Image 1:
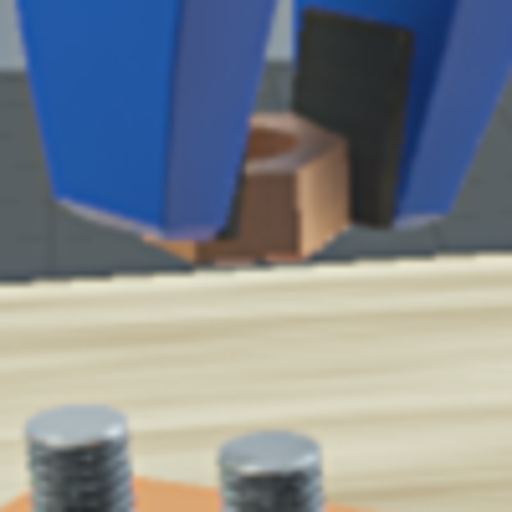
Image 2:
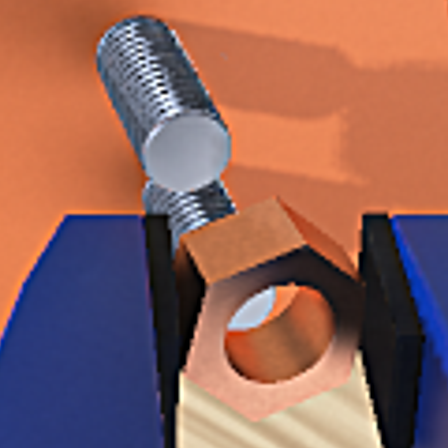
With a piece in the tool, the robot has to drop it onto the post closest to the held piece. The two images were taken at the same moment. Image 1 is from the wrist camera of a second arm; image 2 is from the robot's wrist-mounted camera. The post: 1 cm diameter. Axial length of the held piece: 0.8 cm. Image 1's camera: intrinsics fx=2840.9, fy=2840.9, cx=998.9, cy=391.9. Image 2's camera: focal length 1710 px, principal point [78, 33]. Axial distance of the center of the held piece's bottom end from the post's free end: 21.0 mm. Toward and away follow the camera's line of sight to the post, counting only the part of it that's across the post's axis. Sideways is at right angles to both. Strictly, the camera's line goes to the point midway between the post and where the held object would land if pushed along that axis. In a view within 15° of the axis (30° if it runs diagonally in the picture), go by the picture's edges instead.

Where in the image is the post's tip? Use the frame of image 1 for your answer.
[269, 448]

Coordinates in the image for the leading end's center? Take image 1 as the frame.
[245, 232]

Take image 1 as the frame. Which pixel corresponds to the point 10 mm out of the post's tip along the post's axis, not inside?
[263, 348]

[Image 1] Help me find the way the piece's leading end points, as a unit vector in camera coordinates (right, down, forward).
[-0.05, 0.92, 0.40]

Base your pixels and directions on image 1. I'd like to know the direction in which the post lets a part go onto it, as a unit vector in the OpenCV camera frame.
[-0.04, 0.93, 0.36]

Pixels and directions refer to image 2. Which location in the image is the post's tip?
[188, 154]

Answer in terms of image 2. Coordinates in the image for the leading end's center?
[248, 282]

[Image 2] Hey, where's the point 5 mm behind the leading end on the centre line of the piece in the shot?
[266, 312]

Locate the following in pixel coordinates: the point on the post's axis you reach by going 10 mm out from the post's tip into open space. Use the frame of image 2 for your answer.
[215, 206]

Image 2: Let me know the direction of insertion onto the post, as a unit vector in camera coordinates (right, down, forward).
[-0.21, -0.45, 0.87]

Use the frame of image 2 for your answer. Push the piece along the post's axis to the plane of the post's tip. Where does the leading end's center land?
[188, 164]

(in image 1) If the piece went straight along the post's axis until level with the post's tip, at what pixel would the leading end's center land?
[258, 445]
